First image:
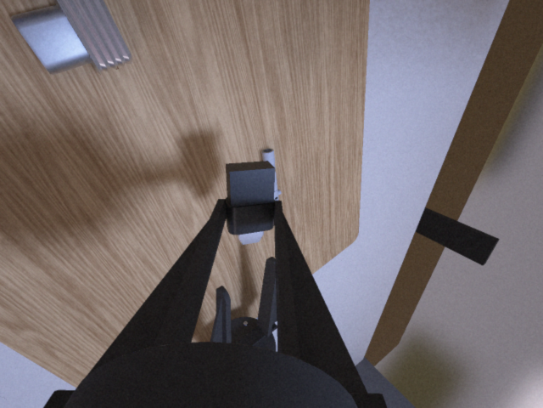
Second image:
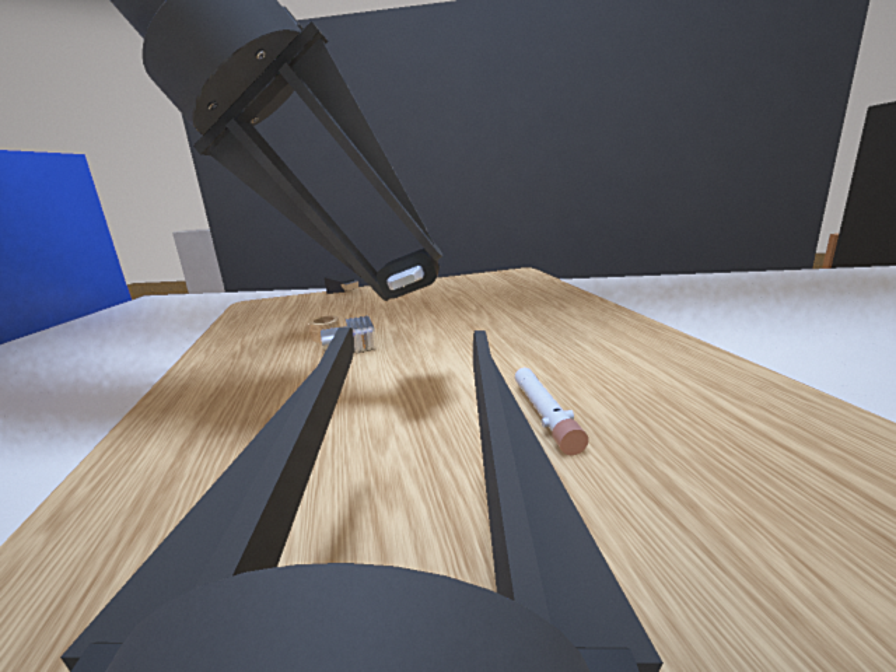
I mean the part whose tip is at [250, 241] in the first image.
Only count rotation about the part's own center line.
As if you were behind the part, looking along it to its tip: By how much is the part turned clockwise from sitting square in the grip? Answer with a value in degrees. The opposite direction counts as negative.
-18
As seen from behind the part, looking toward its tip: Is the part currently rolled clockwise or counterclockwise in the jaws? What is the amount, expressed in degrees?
18° counterclockwise
